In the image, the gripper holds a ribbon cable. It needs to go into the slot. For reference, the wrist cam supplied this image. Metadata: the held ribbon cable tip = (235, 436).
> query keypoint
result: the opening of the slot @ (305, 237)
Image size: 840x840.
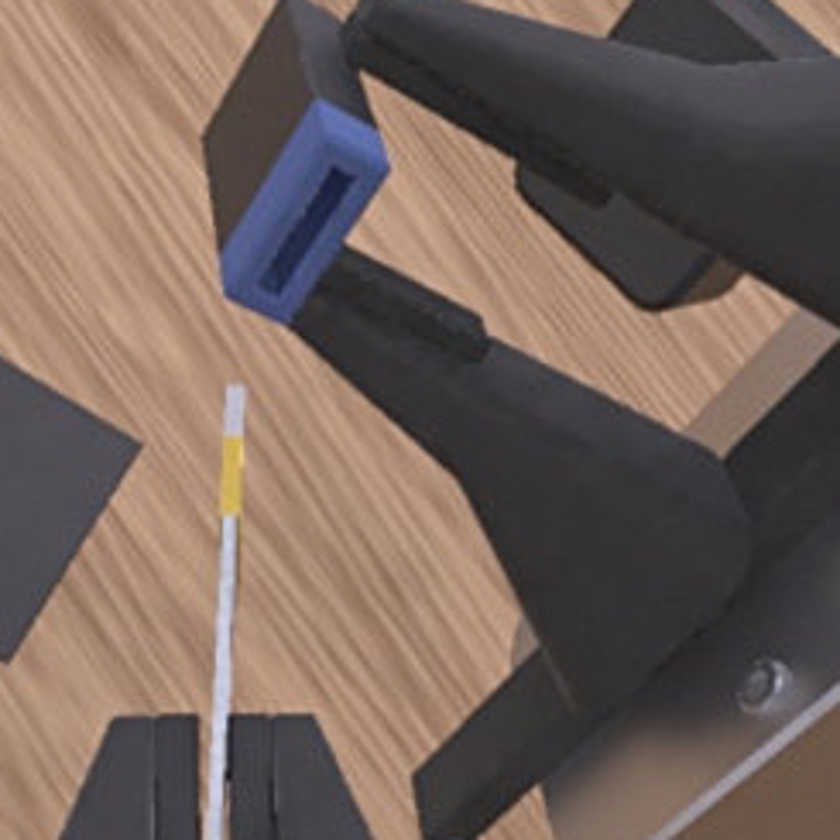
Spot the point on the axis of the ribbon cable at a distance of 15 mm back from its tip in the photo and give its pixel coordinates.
(225, 634)
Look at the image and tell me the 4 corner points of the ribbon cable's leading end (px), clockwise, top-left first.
(226, 385), (245, 386), (243, 482), (226, 482)
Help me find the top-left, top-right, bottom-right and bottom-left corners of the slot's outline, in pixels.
(334, 169), (356, 181), (279, 299), (257, 289)
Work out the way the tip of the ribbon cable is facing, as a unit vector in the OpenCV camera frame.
[0.05, -0.86, 0.51]
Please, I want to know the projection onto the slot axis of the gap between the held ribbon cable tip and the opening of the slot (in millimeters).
12
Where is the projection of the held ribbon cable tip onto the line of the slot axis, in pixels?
(329, 341)
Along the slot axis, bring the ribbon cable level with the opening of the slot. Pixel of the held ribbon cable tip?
(220, 328)
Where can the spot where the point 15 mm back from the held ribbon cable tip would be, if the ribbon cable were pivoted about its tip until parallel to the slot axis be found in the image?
(257, 597)
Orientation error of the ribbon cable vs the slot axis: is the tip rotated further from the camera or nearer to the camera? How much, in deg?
10 deg nearer
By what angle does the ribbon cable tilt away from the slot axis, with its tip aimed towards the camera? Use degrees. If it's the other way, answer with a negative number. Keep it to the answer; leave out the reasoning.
10
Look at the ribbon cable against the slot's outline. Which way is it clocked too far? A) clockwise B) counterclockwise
B
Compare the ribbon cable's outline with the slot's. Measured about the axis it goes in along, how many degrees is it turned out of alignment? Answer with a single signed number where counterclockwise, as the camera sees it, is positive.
+30 degrees
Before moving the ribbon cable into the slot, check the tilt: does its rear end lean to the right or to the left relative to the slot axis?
Left
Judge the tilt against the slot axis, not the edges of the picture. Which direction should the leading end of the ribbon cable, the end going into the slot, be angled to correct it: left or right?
left
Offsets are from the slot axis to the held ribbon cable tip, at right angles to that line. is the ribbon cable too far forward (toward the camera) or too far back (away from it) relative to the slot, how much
too far back, 5 mm
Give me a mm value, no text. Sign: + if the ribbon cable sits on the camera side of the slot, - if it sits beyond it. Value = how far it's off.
-5
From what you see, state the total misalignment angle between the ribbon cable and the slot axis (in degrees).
14
